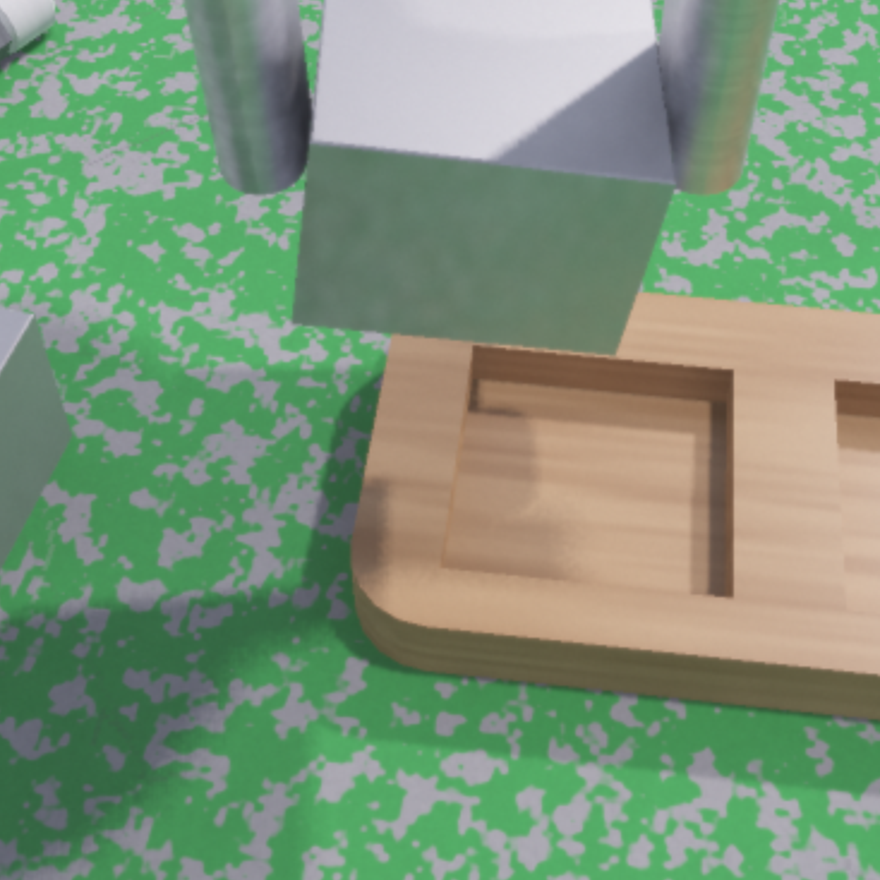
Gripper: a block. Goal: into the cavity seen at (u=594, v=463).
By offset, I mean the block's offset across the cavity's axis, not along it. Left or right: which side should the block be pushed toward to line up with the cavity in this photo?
right
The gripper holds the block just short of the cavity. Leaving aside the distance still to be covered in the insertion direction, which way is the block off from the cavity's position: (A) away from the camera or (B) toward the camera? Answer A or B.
A
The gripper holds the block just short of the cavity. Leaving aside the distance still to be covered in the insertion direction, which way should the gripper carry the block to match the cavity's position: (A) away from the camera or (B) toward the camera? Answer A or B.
B
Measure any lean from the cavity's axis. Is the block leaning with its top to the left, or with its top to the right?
Top to the right
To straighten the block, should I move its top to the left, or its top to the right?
Top to the left
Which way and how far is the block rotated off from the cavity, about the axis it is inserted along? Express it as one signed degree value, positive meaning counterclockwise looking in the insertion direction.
+7°
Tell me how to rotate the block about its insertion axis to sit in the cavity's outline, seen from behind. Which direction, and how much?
Clockwise, 7 degrees
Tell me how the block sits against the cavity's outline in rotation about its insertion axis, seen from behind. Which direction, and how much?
Counterclockwise, 7 degrees
